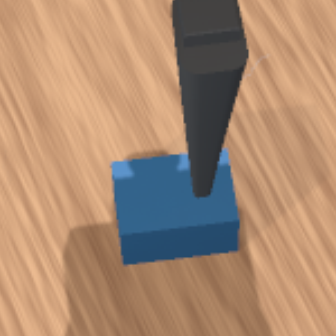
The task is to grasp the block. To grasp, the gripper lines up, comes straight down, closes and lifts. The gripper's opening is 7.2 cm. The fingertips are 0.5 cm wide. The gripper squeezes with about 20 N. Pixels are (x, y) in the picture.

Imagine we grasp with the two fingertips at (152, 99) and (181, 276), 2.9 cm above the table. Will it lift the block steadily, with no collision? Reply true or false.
false
